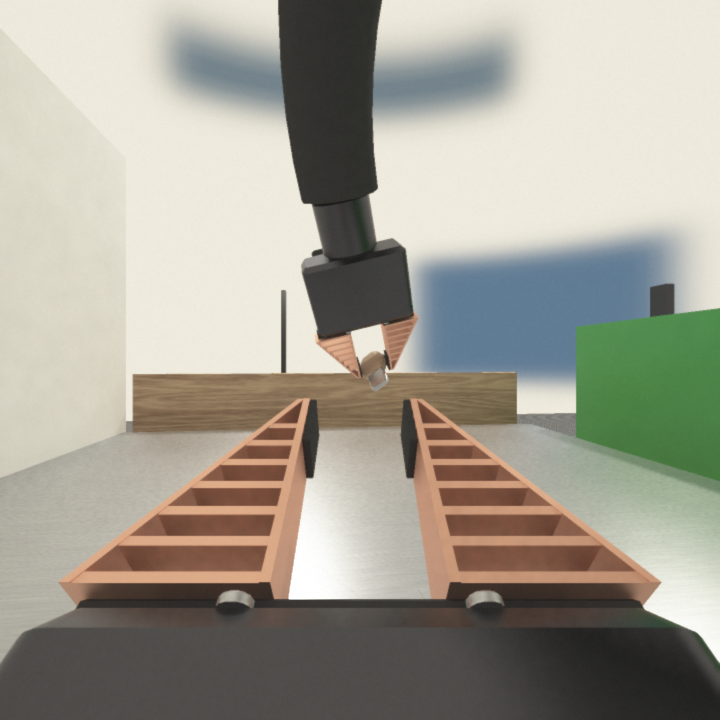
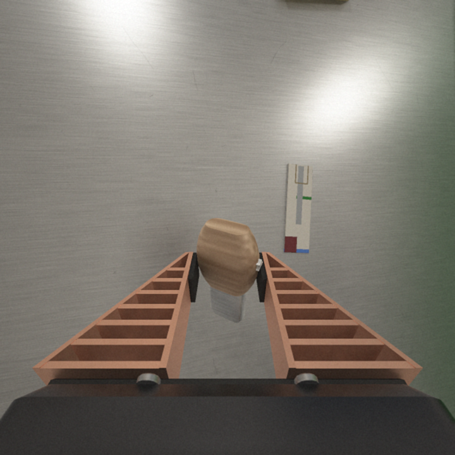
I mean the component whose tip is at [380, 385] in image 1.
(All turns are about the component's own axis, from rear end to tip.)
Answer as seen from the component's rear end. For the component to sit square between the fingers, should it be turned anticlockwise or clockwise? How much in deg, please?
27° anticlockwise

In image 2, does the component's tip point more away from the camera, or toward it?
away

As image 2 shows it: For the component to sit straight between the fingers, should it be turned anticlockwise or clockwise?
anticlockwise
